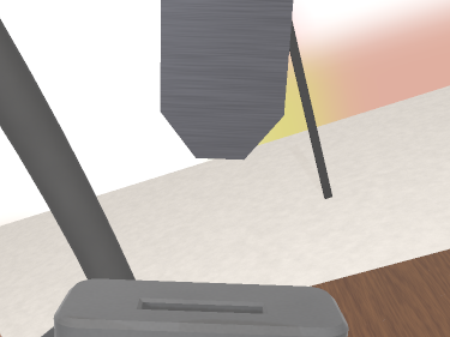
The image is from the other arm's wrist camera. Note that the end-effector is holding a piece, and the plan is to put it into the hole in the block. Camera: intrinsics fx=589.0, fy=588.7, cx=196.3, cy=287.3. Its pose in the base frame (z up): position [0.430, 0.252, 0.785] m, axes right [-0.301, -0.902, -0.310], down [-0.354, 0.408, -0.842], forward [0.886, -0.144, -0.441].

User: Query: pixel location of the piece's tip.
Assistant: (219, 158)
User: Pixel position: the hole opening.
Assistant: (202, 305)
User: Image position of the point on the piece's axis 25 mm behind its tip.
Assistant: (226, 7)
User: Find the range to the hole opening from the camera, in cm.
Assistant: 11.9 cm
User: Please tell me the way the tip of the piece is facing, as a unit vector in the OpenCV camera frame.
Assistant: [-0.03, 0.93, 0.36]
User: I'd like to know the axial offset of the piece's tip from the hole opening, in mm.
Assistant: 30 mm
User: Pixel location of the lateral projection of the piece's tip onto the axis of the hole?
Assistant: (207, 157)
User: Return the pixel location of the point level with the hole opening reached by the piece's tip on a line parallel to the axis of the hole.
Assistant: (213, 307)
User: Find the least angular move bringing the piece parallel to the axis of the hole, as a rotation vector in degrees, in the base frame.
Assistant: [0, 0, 0]
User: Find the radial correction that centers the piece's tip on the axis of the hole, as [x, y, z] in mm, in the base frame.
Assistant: [1.2, 1.8, 0.7]
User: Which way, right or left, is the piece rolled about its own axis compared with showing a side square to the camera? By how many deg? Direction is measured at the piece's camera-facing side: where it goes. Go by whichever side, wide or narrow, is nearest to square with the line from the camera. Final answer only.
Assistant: right, 1°
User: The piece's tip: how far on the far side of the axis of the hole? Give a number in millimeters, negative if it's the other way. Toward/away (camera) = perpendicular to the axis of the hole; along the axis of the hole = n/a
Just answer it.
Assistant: 0
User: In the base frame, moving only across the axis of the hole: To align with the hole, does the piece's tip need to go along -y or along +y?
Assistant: +y
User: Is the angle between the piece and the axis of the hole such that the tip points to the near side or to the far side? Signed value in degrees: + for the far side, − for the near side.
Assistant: 0
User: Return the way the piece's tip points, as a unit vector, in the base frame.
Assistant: [0.00, 0.36, -0.93]
